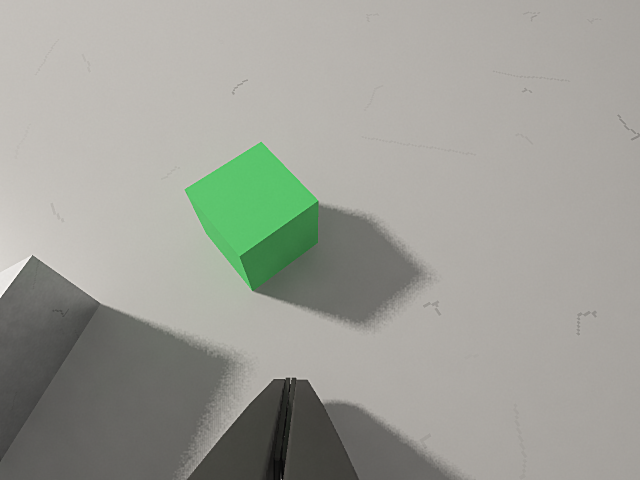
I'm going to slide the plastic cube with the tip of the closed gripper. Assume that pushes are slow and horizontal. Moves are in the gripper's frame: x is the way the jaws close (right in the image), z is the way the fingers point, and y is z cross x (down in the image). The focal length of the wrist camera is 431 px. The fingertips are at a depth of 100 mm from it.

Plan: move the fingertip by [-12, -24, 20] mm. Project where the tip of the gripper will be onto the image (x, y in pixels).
[250, 264]

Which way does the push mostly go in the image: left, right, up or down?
up

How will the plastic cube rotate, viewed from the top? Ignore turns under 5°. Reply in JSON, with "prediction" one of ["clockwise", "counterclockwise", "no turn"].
{"prediction": "clockwise"}

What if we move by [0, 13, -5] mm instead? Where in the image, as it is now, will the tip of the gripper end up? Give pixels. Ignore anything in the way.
[289, 452]
